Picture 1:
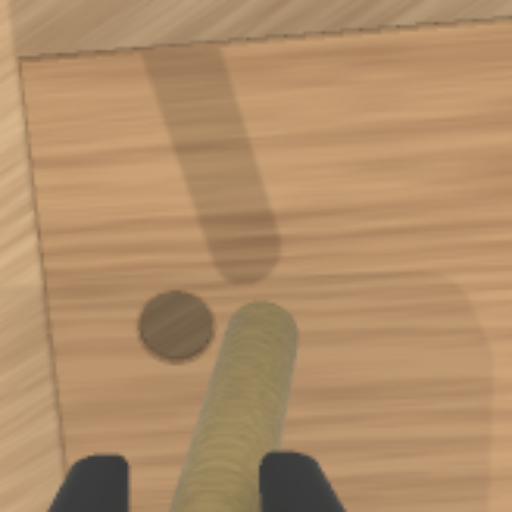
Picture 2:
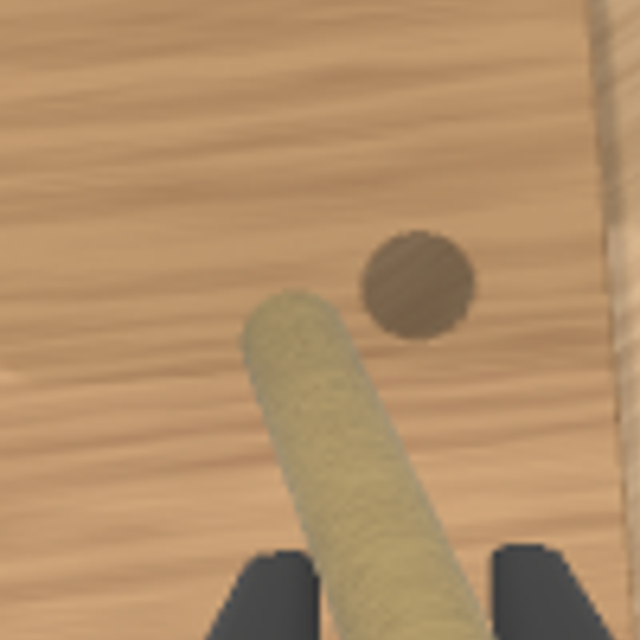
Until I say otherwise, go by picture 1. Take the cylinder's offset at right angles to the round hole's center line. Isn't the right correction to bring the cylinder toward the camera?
No
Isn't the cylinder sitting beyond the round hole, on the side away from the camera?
No
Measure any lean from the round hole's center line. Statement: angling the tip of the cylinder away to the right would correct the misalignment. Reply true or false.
false
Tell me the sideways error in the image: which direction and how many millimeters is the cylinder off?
Right, 8.8 mm
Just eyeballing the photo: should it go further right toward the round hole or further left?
It should go further left.
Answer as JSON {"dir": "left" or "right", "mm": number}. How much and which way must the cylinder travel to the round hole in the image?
{"dir": "left", "mm": 8.8}
